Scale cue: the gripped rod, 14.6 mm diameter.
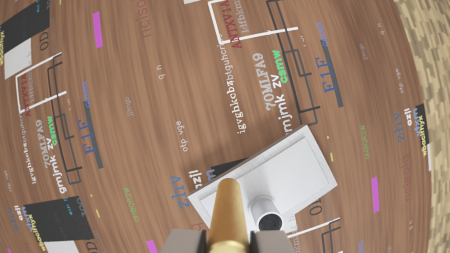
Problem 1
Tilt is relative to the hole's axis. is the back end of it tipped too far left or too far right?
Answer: left
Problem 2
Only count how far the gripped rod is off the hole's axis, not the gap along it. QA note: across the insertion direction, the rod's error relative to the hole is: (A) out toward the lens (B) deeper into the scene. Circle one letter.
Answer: A
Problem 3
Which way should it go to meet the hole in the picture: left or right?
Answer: Right
